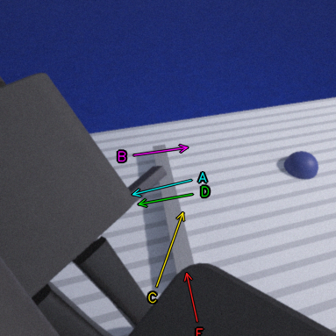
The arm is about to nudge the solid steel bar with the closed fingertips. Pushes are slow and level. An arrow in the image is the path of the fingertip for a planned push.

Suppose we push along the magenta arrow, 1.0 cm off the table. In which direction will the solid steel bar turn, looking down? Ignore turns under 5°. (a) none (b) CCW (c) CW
c
